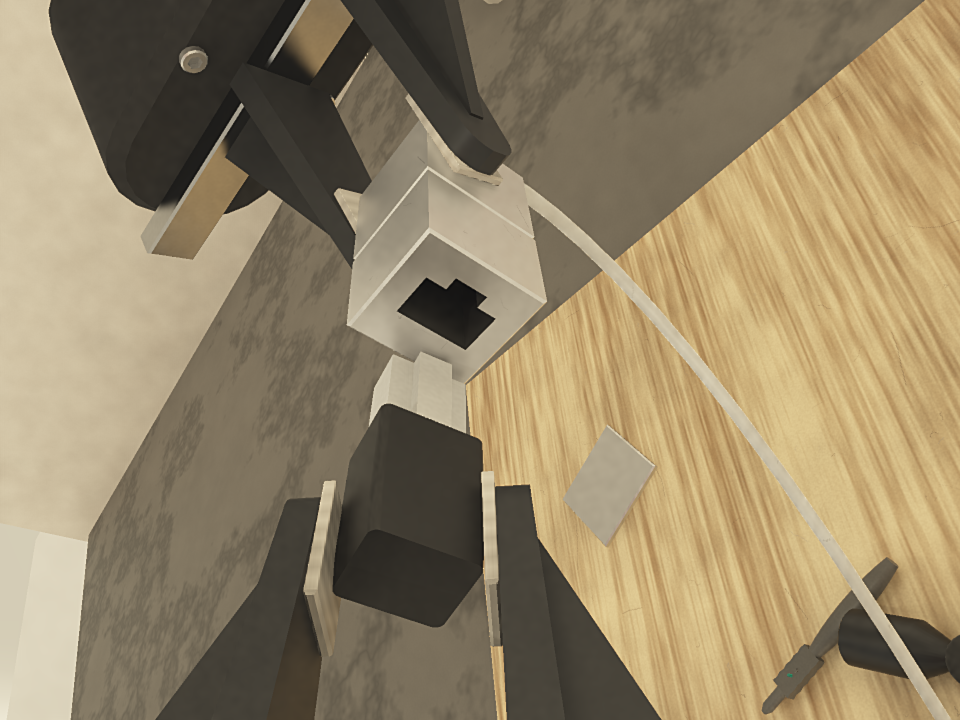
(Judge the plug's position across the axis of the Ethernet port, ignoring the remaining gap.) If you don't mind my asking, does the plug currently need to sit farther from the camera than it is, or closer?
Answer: closer

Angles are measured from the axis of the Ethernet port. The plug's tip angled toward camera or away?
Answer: away

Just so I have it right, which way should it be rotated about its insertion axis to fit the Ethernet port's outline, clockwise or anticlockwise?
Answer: Clockwise

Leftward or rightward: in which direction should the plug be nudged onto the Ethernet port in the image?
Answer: Rightward

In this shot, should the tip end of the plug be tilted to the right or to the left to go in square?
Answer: It should be tilted to the left.

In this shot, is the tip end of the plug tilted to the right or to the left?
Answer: It's tilted to the right.

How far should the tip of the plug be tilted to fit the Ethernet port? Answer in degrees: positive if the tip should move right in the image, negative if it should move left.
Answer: -2°
